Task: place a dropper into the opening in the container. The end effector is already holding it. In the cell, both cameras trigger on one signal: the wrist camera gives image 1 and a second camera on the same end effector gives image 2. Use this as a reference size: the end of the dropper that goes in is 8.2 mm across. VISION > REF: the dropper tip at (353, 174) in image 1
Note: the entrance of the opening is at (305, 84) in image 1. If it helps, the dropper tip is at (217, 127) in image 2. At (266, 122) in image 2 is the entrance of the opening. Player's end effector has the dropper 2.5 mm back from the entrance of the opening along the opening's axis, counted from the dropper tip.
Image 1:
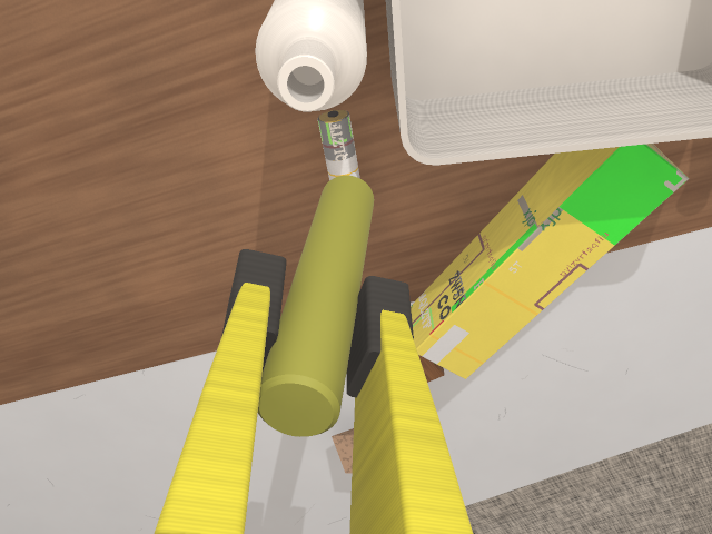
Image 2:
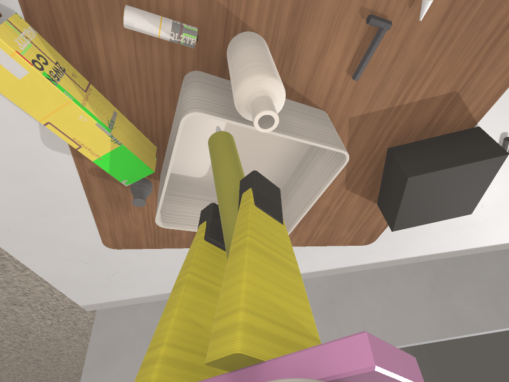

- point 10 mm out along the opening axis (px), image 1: (303, 96)
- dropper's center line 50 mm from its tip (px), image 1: (331, 265)
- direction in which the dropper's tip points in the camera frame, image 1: [0.11, -0.55, 0.83]
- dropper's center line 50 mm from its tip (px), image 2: (230, 182)
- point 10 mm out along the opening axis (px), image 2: (269, 132)
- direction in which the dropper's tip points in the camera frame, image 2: [-0.21, -0.67, 0.71]
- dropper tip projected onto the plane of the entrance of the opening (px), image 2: (217, 124)
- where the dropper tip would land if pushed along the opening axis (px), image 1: (353, 171)
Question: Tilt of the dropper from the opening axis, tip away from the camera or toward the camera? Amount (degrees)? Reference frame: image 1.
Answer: away, 1°
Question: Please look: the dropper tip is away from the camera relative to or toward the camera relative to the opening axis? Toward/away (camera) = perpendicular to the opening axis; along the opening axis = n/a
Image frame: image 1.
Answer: away
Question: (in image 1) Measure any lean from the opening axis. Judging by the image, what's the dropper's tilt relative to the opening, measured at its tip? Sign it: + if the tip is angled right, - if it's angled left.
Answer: 6°
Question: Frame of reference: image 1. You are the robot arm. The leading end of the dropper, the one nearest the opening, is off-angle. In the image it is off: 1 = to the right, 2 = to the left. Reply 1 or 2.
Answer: 1
